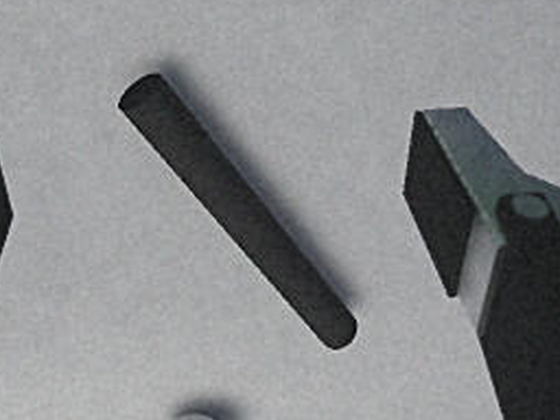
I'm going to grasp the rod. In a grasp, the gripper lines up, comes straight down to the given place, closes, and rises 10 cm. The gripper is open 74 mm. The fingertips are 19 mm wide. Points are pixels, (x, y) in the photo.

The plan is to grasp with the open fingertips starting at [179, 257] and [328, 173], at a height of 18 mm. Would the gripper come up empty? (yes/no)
yes
